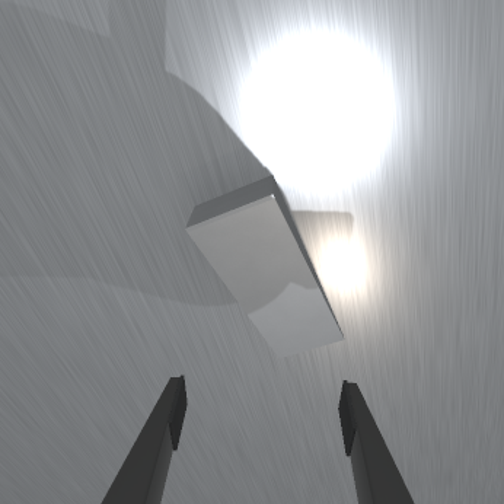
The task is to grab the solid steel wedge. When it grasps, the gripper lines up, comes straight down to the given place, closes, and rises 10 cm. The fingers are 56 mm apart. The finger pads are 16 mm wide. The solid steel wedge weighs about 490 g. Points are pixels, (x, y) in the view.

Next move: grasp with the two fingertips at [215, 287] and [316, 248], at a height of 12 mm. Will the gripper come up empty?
No
